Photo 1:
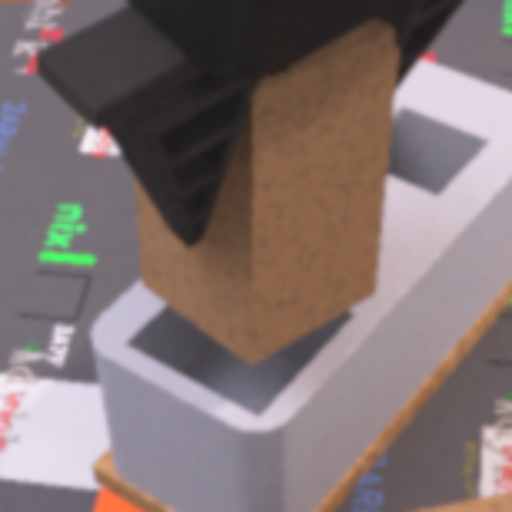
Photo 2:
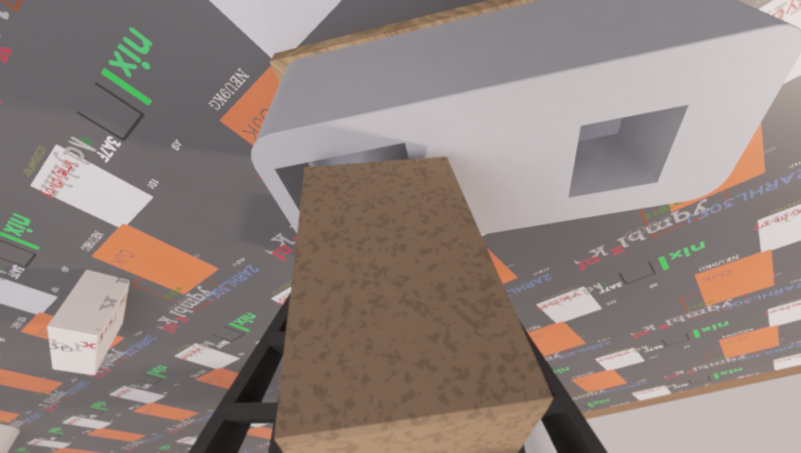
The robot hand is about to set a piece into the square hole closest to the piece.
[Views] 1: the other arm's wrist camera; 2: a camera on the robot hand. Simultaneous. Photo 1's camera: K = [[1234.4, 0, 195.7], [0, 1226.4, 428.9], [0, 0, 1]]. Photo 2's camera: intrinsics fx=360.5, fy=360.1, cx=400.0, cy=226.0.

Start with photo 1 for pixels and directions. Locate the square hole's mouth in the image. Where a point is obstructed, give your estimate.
[240, 329]
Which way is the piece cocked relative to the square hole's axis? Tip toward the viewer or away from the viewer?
Toward
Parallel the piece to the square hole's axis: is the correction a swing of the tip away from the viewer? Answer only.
Yes
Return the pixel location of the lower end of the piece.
[258, 292]
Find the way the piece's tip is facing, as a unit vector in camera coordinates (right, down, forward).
[0.02, 0.72, 0.69]
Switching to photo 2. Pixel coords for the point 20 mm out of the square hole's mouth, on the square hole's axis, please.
[355, 248]
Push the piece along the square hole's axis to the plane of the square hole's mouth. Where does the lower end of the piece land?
[379, 200]
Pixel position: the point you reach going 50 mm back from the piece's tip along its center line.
[399, 352]
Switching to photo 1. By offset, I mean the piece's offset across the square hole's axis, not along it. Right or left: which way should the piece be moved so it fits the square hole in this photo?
left
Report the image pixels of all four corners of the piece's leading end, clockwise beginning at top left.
[147, 288], [263, 228], [370, 296], [251, 365]
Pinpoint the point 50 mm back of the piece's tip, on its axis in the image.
[260, 116]
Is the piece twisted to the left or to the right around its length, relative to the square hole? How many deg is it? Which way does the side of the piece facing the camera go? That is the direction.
Left, 12°
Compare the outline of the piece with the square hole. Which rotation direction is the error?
Clockwise
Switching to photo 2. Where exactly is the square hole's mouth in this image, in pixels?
[358, 204]
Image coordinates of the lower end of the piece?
[379, 214]
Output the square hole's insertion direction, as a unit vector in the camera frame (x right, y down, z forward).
[-0.04, -0.73, 0.68]
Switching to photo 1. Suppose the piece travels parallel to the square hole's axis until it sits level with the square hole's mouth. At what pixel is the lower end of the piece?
[258, 311]
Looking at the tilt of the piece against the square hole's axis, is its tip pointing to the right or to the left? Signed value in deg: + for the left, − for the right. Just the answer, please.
+1
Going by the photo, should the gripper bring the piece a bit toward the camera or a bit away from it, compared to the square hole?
A bit toward the camera, 6.2 mm.
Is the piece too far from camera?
Yes
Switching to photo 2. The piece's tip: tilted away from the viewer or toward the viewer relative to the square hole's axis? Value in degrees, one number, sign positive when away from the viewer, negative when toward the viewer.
+5
